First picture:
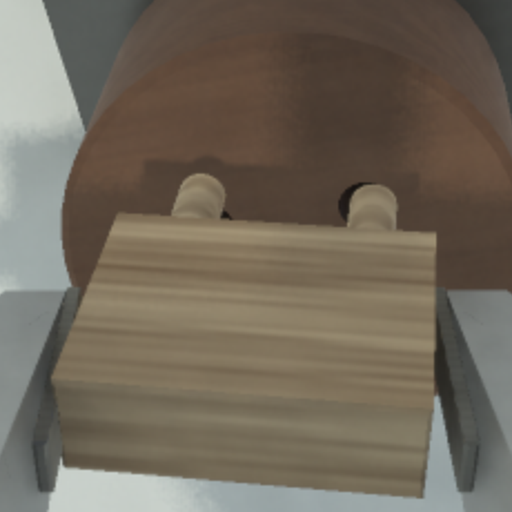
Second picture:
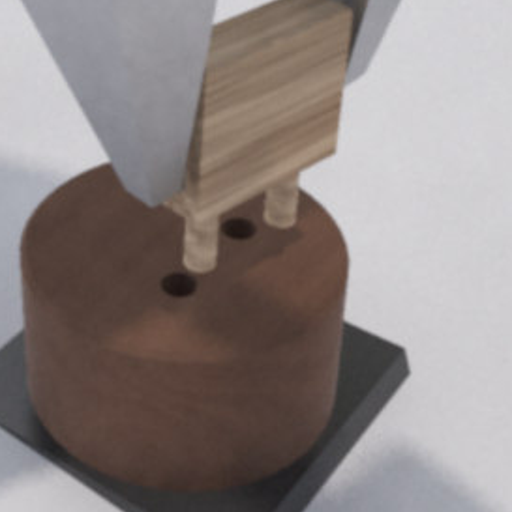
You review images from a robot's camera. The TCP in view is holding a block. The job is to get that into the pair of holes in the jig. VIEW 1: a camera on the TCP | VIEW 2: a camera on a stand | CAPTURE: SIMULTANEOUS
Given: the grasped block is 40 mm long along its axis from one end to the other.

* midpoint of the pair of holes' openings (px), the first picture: [286, 217]
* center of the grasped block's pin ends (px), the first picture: [288, 196]
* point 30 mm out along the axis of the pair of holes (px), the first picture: [269, 374]
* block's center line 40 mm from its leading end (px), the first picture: [239, 441]
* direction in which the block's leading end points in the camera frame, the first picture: [0.12, -0.61, 0.78]
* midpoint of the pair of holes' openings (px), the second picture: [209, 255]
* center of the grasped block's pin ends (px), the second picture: [240, 242]
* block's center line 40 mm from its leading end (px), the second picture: [257, 27]
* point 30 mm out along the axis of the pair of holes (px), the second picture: [215, 110]
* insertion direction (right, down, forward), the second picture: [0.06, 0.85, 0.52]
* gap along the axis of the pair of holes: 7.6 mm
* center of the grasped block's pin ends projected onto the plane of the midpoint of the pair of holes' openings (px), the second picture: [238, 278]
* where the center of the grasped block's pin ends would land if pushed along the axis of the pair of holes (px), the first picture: [291, 163]
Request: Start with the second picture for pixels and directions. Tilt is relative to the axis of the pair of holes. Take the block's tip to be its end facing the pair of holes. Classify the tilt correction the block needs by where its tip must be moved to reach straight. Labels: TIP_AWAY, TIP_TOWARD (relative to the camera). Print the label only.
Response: TIP_AWAY
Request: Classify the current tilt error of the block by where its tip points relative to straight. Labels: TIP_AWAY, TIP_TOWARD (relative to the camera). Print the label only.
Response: TIP_TOWARD
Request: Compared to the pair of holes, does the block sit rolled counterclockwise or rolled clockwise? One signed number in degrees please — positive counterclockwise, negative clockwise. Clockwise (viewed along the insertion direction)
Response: -12
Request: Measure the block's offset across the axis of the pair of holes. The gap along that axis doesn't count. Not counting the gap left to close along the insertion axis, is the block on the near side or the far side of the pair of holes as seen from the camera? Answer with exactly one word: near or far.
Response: near
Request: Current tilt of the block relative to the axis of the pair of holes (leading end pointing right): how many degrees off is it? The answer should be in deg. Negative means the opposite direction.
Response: -1
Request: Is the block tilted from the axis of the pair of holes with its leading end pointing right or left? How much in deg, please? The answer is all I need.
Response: left, 1°
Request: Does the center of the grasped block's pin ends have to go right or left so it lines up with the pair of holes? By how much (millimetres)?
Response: left, 5.0 mm
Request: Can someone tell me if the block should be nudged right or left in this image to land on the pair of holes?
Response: It should be nudged left.
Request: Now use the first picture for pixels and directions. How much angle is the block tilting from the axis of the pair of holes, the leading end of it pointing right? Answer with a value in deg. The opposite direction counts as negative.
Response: 3
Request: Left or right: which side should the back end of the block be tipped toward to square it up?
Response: Right
